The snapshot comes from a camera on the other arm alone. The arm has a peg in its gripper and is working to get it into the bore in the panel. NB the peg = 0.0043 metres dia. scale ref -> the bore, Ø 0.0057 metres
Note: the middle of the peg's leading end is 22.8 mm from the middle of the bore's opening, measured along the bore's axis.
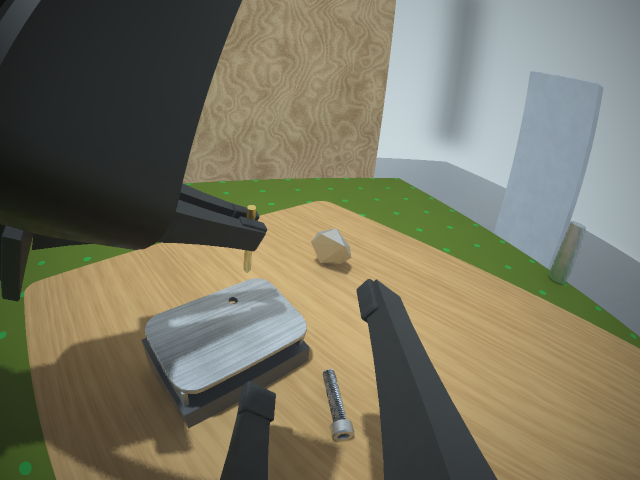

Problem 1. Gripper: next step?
Tilt the peg's tail end 4° right and 4° away from the camera, pivoting on its tip. Move the peg 5.9 mm left and 2.7 mm toward the camera. Then push it straight in.
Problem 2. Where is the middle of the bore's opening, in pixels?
[233, 300]
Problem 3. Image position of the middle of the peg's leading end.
[247, 271]
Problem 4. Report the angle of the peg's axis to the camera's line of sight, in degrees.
43°
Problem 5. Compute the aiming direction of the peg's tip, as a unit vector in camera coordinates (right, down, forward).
[-0.19, 0.74, 0.64]
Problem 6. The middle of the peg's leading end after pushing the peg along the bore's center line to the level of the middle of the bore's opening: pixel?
[243, 298]
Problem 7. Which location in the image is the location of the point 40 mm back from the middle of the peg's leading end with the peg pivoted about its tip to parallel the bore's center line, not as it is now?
[256, 213]
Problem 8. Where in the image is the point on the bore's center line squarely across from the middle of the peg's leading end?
[236, 273]
